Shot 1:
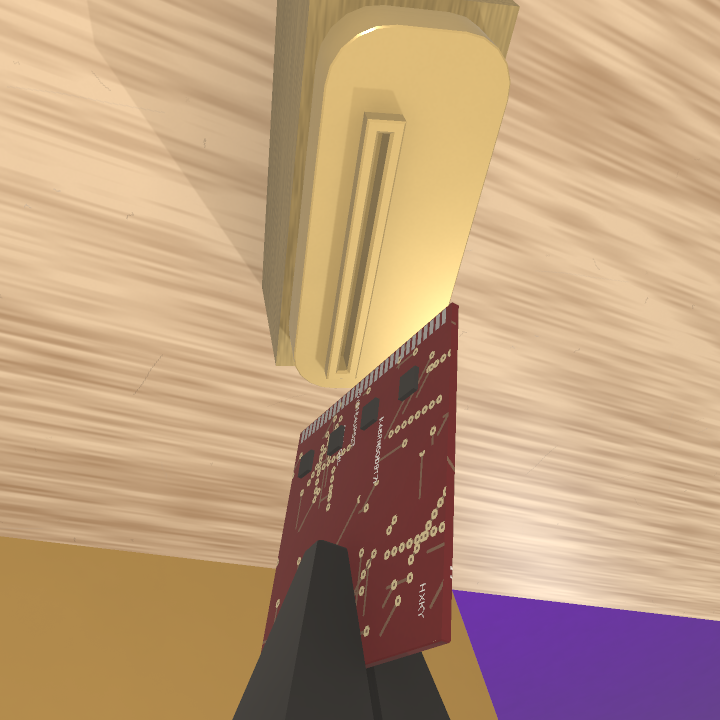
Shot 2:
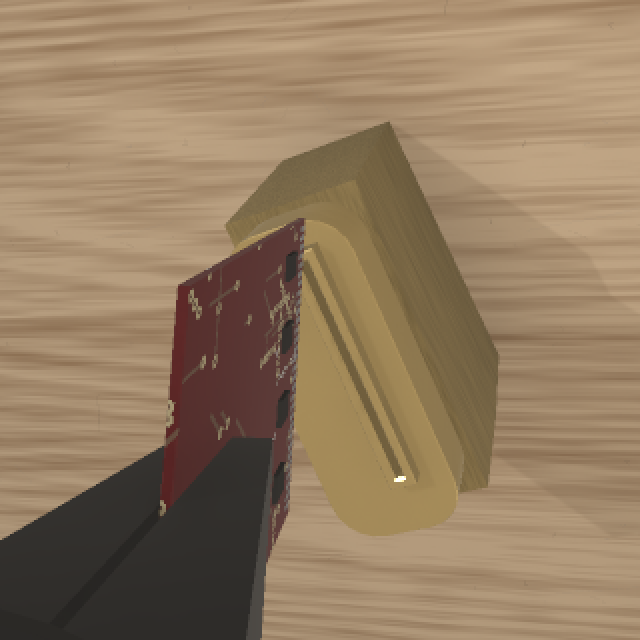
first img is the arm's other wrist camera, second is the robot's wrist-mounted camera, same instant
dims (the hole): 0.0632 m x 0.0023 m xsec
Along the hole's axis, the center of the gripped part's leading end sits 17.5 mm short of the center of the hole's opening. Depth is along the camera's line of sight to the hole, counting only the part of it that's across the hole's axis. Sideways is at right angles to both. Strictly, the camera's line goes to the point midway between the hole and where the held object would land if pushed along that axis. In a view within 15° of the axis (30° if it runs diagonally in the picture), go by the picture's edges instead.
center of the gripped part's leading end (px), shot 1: (368,377)
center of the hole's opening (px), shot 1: (361,268)
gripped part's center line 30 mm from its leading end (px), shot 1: (354,500)
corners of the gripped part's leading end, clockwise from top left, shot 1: (302,430), (448,304), (455,307), (308,432)
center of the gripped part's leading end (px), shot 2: (294,360)
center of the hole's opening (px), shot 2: (351,373)
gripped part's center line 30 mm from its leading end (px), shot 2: (250,424)
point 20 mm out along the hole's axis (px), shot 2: (323,433)
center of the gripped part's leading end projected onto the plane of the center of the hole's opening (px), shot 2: (322,315)
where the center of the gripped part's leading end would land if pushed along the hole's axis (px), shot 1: (354,327)
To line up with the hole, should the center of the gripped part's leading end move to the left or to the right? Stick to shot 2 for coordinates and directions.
right
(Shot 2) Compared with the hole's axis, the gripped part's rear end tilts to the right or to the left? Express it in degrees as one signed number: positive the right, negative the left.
0
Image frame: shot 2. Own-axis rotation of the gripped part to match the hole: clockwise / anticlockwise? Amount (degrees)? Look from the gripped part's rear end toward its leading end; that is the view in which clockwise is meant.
anticlockwise, 23 degrees
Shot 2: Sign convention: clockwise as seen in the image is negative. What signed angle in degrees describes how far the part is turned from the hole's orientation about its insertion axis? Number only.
-23
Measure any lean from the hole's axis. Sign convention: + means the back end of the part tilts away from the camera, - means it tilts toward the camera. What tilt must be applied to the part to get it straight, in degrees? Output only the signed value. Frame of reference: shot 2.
+19
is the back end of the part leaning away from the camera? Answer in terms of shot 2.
no
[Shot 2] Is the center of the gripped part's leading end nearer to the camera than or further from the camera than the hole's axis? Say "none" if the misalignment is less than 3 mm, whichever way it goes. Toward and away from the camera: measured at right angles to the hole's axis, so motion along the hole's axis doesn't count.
nearer
